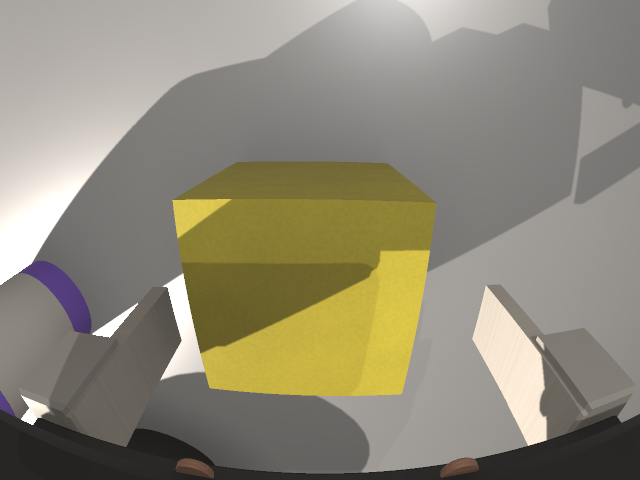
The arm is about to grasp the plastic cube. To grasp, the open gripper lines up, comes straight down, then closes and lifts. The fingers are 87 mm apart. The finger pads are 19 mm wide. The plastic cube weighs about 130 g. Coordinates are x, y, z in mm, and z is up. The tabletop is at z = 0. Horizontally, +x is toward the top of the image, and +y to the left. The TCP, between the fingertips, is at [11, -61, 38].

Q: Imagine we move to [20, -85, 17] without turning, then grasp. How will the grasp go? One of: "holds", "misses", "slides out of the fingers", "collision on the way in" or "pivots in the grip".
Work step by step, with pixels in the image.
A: Open fingertips: [265, 256] and [517, 252]
Their height above the table: 17 mm
Way in: a finger hits the plastic cube at [219, 285].
Answer: collision on the way in
